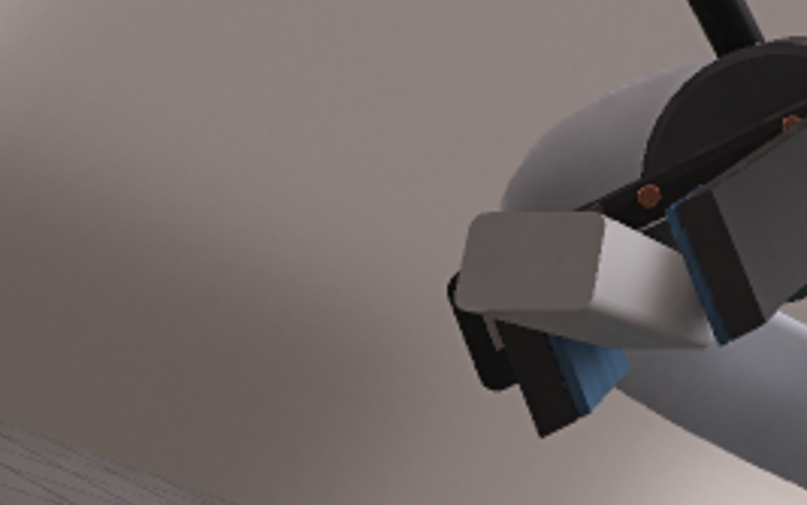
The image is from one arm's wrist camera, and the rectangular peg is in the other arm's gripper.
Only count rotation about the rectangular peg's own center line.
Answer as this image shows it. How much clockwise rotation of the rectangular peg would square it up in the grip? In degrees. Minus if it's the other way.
-27
